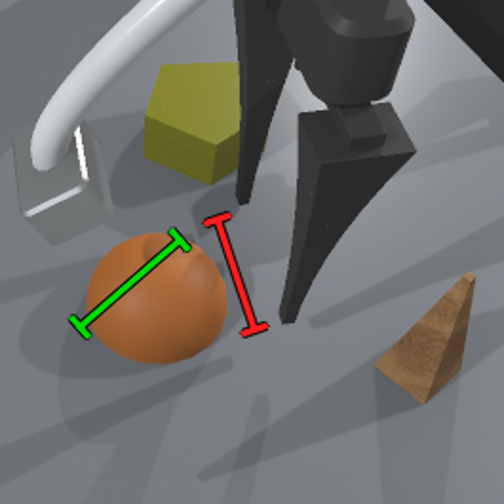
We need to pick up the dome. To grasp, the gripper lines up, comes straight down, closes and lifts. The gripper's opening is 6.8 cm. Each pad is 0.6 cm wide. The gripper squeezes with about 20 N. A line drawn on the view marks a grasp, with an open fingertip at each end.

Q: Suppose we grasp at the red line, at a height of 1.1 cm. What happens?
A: The fingers miss it, and close on air.
